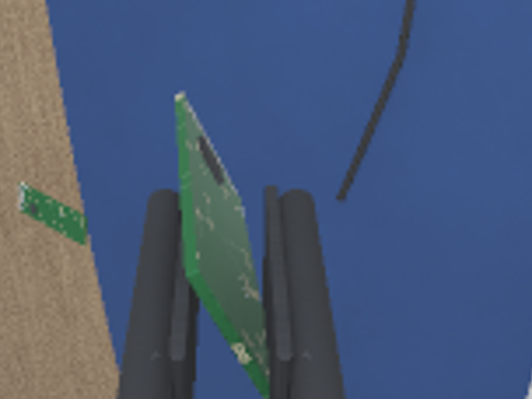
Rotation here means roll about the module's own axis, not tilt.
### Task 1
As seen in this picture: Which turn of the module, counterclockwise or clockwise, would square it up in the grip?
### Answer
Clockwise
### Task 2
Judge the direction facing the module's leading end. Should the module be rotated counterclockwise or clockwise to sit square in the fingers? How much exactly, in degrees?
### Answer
25 deg counterclockwise
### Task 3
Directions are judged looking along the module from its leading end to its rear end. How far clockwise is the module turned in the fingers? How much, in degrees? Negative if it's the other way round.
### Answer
25
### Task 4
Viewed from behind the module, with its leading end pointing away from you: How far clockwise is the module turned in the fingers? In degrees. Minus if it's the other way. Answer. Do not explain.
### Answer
-25
